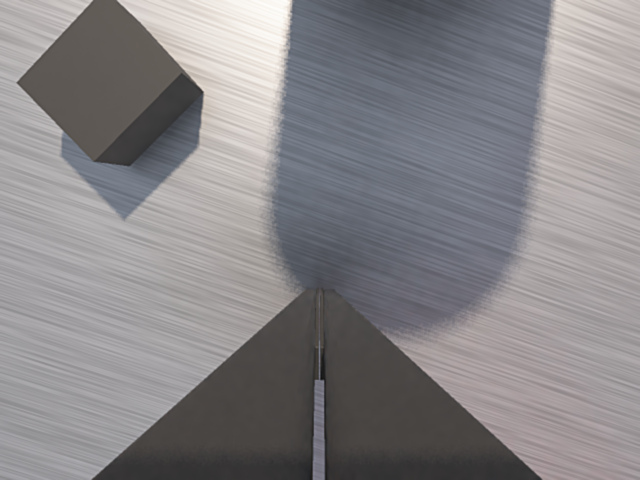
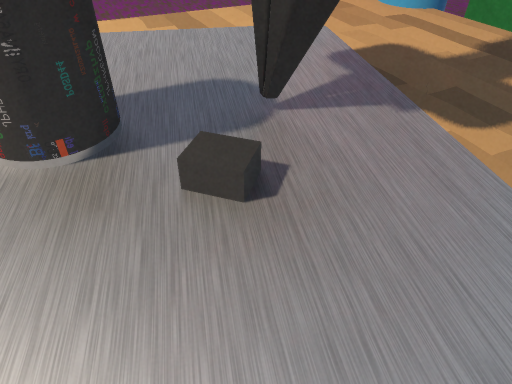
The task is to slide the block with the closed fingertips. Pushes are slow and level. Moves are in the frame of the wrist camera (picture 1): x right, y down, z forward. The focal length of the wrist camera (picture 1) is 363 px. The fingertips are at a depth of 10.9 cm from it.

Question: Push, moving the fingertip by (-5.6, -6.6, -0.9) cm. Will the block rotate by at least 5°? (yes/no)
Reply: yes
